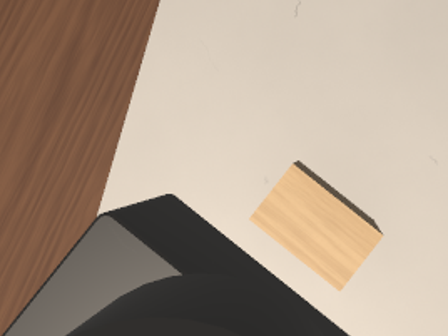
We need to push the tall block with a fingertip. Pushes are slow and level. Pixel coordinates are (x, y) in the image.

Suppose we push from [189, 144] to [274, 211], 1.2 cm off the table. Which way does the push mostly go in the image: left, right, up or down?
right

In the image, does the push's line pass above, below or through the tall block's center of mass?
Below it

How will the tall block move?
It slides, and turns counterclockwise by about 30° (seen from above).
